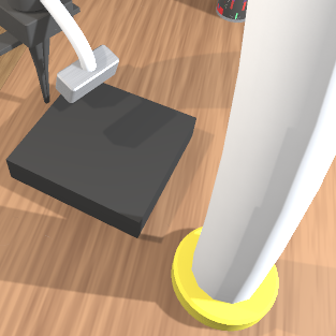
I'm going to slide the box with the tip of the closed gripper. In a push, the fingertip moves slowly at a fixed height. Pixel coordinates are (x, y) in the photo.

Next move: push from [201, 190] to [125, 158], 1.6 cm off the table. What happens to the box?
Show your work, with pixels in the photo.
In the photo, it goes mostly left.
The center of mass is at [104, 147].
The push's line passes through the center of mass.
Pushing left, through the center of mass, slides it with almost no turn.
Answer: It slides along with almost no turn.
